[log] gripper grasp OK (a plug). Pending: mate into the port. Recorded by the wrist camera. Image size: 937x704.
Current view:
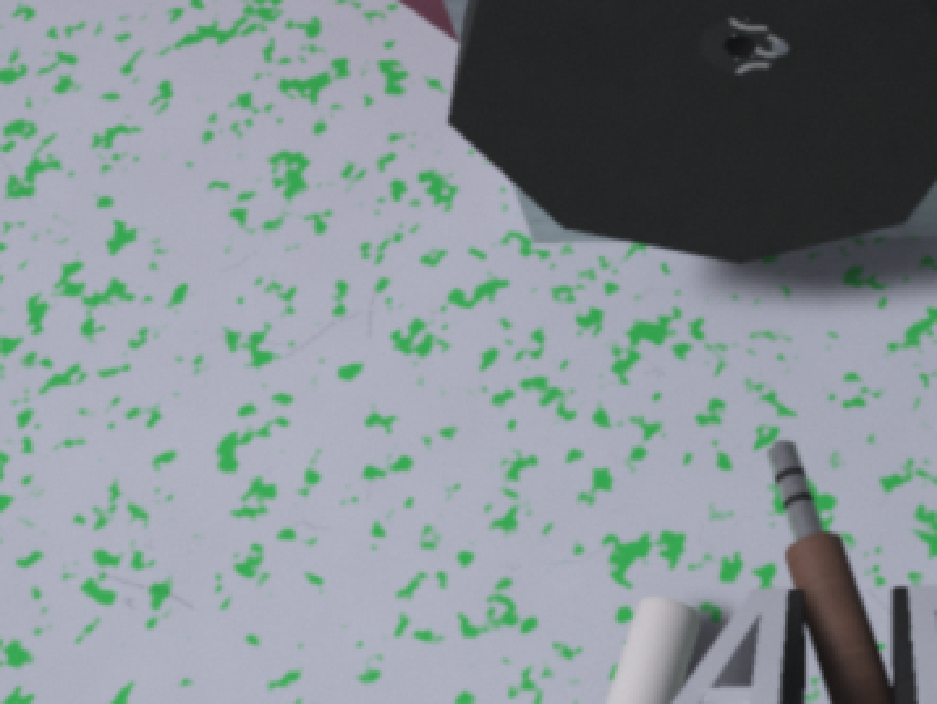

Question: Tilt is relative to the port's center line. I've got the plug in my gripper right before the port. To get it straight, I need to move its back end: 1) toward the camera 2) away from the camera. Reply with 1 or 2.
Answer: 2
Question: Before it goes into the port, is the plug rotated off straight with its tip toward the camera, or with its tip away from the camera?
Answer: It's rotated with its tip away from the camera.
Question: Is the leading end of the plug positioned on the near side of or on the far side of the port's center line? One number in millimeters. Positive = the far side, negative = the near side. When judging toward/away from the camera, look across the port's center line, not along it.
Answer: 16.9
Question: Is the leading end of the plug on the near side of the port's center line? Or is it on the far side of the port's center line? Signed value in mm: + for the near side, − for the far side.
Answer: -16.9
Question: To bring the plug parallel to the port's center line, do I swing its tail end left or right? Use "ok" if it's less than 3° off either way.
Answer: Left
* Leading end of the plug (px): (780, 446)
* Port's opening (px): (740, 46)
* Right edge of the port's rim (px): (757, 47)
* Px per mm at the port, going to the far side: 5.6
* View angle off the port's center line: 49°
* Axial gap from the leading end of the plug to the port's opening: 45.1 mm
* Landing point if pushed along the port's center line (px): (783, 135)
